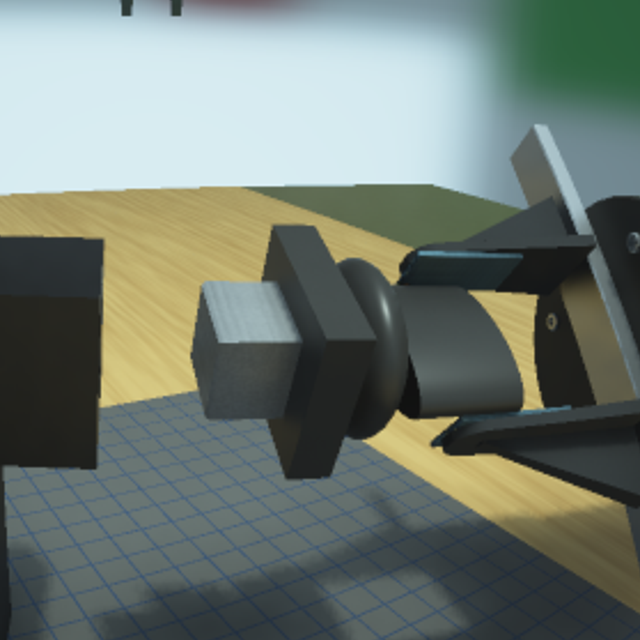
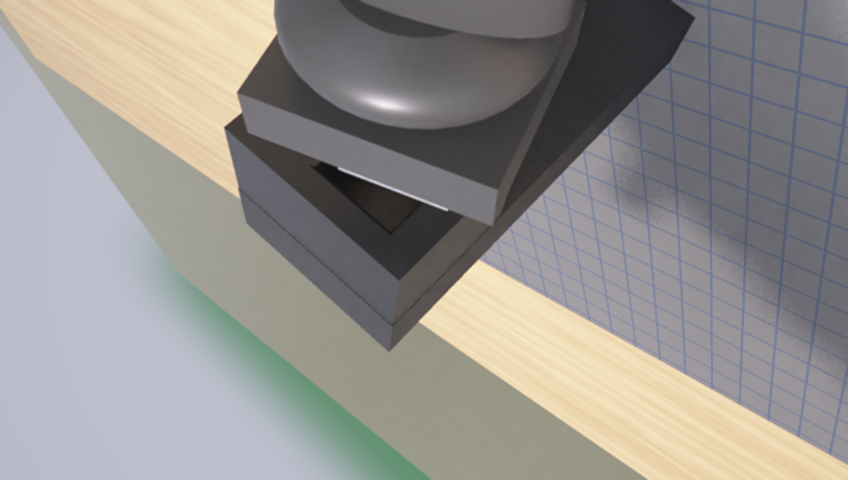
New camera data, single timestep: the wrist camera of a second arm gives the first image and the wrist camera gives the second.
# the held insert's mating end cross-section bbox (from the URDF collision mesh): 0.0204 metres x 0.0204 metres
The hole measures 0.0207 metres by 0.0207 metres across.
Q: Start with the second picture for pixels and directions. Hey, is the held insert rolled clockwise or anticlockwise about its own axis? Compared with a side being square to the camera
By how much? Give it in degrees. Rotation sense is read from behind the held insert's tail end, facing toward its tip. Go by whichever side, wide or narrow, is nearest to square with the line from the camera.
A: Clockwise, 24°

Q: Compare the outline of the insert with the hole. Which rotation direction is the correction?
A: Clockwise

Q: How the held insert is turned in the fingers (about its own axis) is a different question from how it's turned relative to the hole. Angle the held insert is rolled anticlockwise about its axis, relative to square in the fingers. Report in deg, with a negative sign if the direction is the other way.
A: -24

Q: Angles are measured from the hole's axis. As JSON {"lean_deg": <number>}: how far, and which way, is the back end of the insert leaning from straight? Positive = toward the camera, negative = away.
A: {"lean_deg": -4}

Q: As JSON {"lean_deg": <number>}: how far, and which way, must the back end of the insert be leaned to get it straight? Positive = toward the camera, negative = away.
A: {"lean_deg": 4}

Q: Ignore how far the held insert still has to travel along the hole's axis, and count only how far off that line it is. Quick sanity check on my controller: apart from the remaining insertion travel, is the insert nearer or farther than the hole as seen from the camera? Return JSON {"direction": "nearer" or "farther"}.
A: {"direction": "nearer"}
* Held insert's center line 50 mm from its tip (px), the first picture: (420, 346)
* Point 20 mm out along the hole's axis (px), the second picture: (392, 109)
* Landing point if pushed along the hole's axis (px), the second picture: (409, 201)
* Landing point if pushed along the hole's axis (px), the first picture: (99, 347)
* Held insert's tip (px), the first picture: (203, 350)
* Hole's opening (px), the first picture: (100, 347)
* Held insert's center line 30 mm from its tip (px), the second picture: (417, 29)
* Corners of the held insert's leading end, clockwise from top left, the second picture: (390, 89), (488, 124), (445, 210), (342, 170)
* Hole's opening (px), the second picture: (387, 163)
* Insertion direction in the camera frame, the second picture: [-0.07, 0.41, 0.91]
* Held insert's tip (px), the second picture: (416, 147)
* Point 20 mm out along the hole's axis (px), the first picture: (192, 349)

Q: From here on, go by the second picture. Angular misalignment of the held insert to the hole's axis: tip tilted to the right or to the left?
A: Right

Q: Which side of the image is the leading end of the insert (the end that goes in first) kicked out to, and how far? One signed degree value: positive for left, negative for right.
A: -4°

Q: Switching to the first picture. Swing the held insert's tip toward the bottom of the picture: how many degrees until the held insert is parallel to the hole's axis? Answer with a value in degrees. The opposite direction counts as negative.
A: -2

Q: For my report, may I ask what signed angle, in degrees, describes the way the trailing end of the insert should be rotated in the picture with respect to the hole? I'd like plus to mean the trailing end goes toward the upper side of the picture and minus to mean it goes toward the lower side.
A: -2°
